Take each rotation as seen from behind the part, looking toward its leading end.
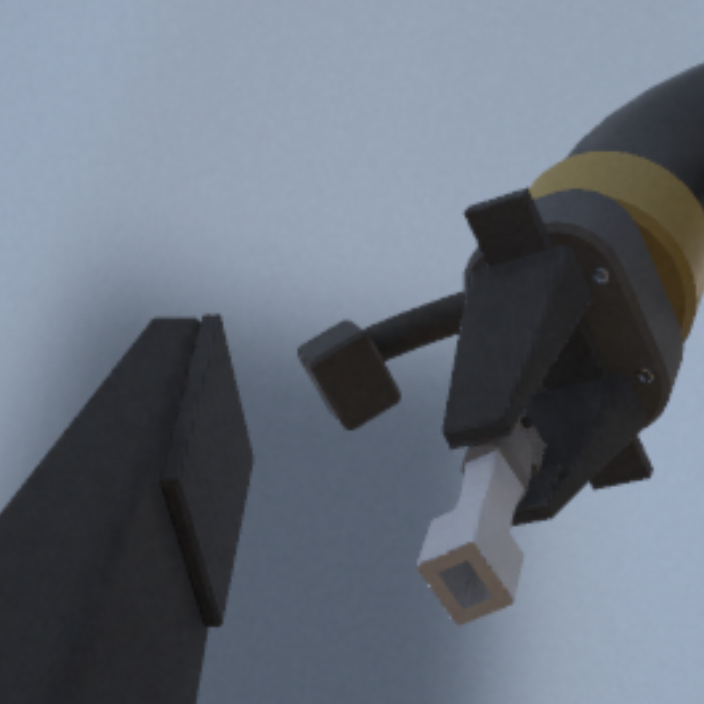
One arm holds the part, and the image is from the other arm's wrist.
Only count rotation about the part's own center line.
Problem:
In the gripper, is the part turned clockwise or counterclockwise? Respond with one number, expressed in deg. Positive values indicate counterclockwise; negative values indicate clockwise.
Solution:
-7.2
